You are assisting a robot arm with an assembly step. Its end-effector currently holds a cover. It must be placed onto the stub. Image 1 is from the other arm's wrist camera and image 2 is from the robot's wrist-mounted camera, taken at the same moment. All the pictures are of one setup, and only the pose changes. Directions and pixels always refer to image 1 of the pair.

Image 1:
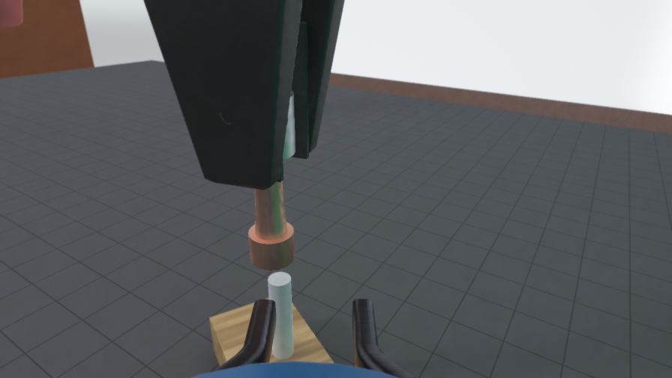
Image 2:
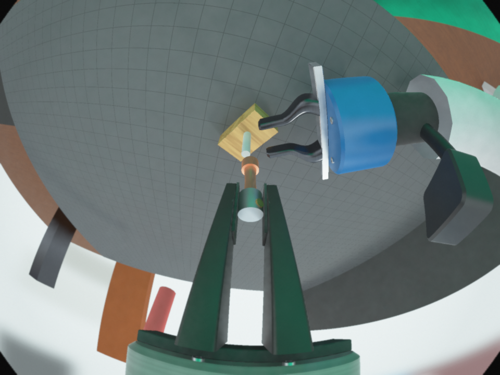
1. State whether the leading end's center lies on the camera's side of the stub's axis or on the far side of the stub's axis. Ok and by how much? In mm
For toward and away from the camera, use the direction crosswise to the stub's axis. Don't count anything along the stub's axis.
camera's side, 3.6 mm
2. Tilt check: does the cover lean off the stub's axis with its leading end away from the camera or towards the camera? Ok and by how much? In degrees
away, 2 degrees
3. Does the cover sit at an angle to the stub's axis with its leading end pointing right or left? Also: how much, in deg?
0 degrees
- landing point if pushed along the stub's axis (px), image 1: (274, 286)

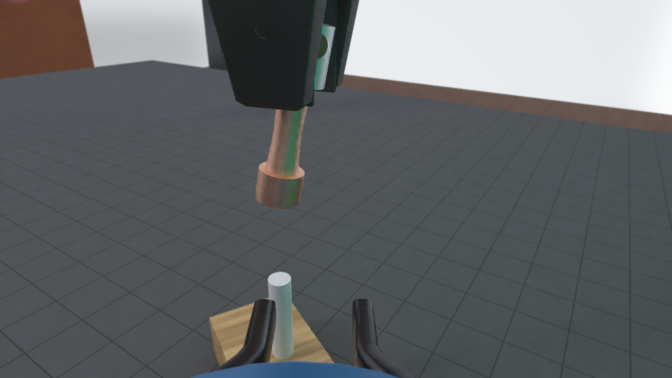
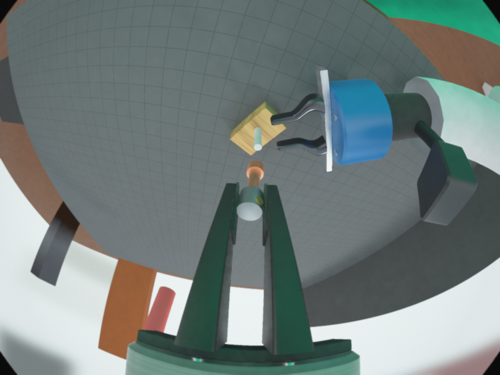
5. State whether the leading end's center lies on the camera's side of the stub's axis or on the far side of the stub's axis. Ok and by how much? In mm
far side, 1.1 mm
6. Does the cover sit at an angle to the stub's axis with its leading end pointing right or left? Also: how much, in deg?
left, 10 degrees
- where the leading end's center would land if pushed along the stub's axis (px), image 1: (281, 276)

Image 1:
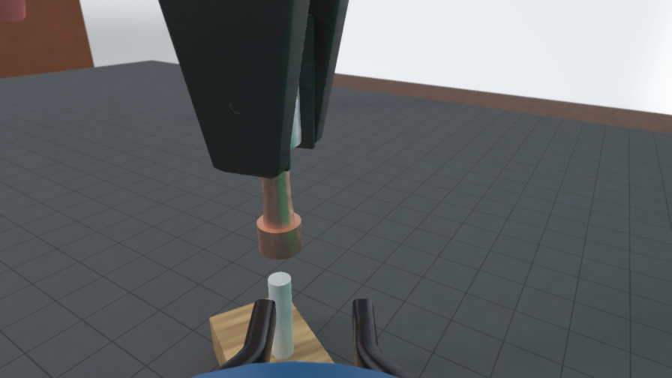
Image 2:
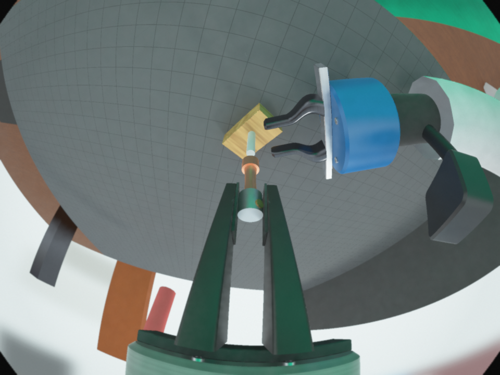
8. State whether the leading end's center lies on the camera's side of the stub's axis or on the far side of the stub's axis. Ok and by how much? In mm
camera's side, 0.8 mm
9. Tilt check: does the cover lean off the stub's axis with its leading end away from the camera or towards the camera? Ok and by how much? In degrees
away, 1 degree
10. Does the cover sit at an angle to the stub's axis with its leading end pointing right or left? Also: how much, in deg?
right, 1 degree
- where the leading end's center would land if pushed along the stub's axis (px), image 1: (282, 280)
